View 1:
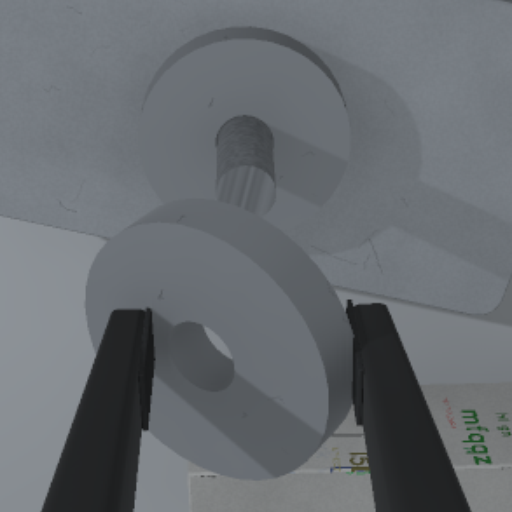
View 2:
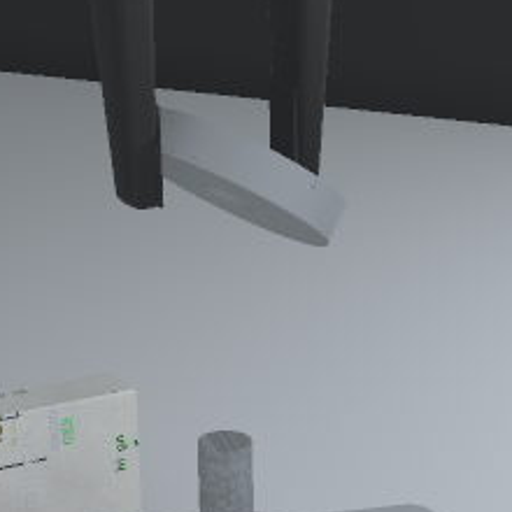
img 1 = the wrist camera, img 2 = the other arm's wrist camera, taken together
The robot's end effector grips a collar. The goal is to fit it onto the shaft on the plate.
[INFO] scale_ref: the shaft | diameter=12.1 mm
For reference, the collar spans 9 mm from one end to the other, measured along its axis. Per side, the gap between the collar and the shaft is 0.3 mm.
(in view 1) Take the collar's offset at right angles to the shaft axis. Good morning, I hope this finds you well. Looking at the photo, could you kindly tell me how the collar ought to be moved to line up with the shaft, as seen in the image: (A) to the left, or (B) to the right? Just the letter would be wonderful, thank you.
B
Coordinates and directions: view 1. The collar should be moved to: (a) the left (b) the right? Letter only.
b
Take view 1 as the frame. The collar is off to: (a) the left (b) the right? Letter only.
a
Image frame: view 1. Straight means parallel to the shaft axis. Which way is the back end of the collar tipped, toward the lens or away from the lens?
Away from the lens
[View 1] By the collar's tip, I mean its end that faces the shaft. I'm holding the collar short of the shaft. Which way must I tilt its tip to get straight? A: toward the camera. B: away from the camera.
B
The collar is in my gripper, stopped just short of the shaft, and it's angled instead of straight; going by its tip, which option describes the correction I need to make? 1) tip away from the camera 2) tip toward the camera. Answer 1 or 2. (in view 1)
1
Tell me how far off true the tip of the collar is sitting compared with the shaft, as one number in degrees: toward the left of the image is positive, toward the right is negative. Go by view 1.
-34.1°
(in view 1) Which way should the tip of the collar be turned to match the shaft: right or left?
Left
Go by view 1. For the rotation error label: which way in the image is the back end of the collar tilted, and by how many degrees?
Left, 34.1°
